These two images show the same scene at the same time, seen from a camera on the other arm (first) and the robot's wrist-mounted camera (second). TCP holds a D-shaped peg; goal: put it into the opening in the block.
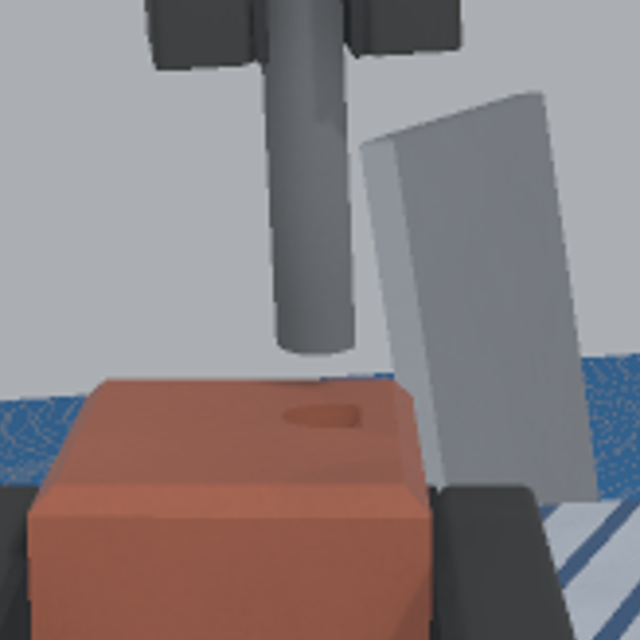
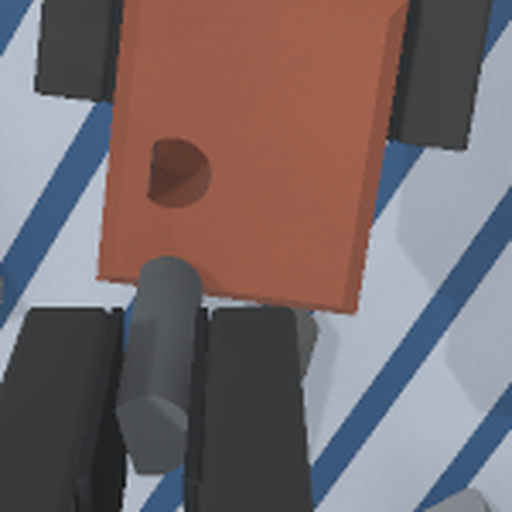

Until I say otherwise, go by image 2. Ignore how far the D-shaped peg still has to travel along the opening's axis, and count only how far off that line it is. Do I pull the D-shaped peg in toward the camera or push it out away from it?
Pull it in toward the camera, 11.6 mm.
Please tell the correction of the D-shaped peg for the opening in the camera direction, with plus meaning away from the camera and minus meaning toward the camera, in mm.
-11.6 mm
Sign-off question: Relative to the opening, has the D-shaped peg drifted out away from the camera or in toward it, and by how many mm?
Out away from the camera, 11.6 mm
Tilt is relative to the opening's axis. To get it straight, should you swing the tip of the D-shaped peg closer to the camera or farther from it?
closer
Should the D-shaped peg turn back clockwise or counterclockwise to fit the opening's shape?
clockwise
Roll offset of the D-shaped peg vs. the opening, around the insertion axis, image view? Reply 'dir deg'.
ccw 22.5
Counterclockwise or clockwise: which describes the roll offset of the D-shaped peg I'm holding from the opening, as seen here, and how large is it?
Counterclockwise, 22.5°.
